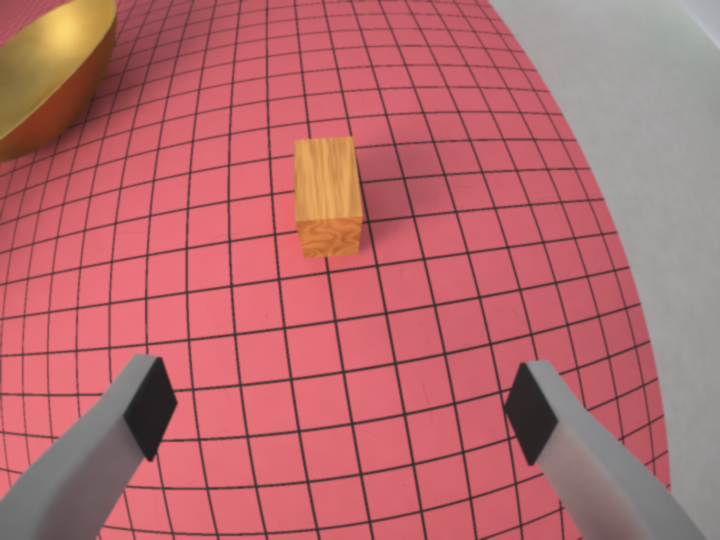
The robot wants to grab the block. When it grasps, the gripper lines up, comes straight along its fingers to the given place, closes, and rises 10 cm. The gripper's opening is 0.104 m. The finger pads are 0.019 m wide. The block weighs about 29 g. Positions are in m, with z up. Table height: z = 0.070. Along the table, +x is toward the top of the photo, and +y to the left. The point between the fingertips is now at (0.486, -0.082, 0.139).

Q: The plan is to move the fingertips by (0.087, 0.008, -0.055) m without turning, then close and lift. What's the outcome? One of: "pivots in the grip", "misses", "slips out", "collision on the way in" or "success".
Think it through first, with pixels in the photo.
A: Open fingertips: (226, 210) and (430, 214)
Their height above the table: 0.014 m
Way in: clear.
The fingers overlap it by 0.035 m from their tips.
Width at the pads: 0.029 m
Once gripped, the pads press on it head-on.
Weight: about 29 g
Center of mass: (327, 199)
The pads can hold that.
Answer: success

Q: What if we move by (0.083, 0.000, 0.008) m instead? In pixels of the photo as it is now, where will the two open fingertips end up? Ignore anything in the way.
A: (201, 138) and (489, 145)
